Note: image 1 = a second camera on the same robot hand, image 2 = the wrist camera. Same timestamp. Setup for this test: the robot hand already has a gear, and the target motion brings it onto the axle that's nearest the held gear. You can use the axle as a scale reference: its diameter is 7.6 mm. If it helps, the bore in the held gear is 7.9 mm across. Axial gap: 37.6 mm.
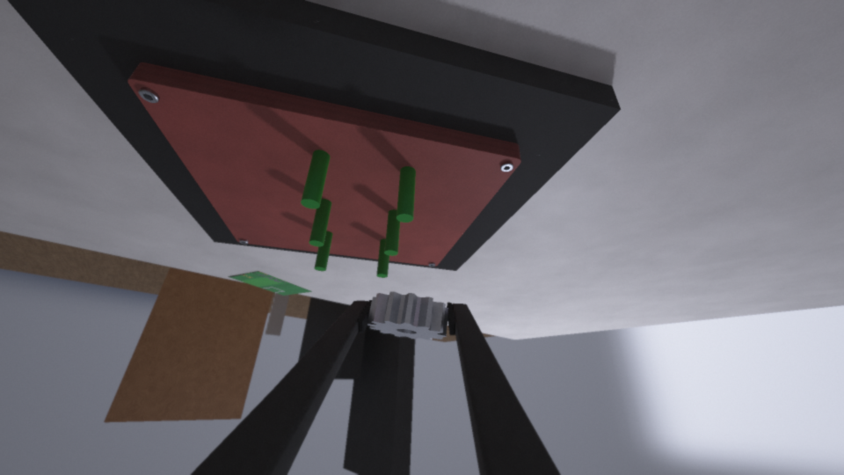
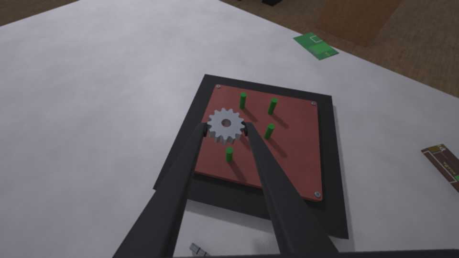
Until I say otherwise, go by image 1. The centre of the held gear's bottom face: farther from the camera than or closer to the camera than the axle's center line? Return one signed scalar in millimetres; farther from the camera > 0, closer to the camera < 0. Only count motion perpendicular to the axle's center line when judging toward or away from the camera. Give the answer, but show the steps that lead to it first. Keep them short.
Image 1: leading end at (410,304), axle at (404,218)
Image 2: leading end at (225,129), axle at (229,150)
Let g be the gap along the axis, d the offset away from image 1's camera, and s the offset to the right in image 1
s ≈ 4.4 mm
In image 1 it looks 33.6 mm out along the axis: 0.87 g + 0.5 d - 0.01 s = 33.6
In image 2 it looks 17.5 mm out along the axis: 0.41 g + 0.91 d + 0.02 s = 17.5
Solving: g = 37.3 mm, d = 2.3 mm
Final answer: 2.3

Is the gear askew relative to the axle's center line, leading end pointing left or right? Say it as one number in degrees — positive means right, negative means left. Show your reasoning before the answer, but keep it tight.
Leading end at (410,304)
10 mm back along its center line: (406,330)
If it were straight, that would be at (409,330)
The difference has a component of 2.7 px left
At about 2.63 px/mm, that's 2.7 / 2.63 = 1.0 mm
Its rear end leans asin(1.0 / 10) = 6° that way, so its leading end points right
Final answer: 6

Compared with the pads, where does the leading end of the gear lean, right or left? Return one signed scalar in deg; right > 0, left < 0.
6
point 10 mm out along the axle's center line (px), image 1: (403,238)
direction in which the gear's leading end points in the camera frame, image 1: [0.13, -0.88, 0.46]
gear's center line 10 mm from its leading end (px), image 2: (226,123)
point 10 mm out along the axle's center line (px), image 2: (229,146)
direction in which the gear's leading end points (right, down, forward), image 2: [-0.12, 0.50, 0.86]
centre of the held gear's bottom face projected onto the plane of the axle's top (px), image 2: (225,147)
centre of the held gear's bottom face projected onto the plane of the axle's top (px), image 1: (414,221)
